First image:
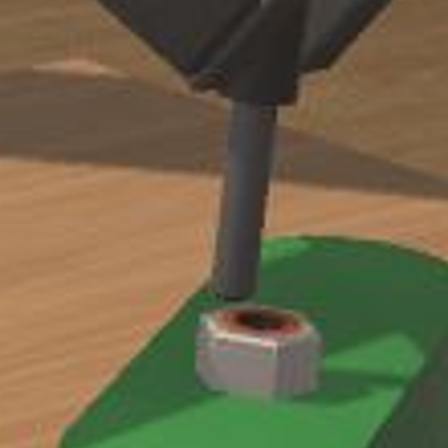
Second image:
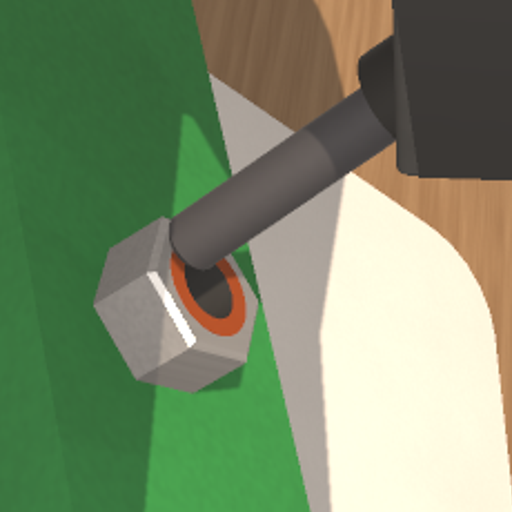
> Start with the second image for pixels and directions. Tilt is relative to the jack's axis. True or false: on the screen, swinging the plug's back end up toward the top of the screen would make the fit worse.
True
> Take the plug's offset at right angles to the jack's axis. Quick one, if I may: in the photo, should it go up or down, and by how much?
Down, 3.0 mm
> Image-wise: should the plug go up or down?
Down
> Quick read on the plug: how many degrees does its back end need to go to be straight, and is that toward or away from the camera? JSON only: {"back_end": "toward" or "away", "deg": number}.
{"back_end": "toward", "deg": 2}
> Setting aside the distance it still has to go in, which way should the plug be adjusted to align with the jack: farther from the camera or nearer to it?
Farther
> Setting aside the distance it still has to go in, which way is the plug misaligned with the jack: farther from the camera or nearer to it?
Nearer
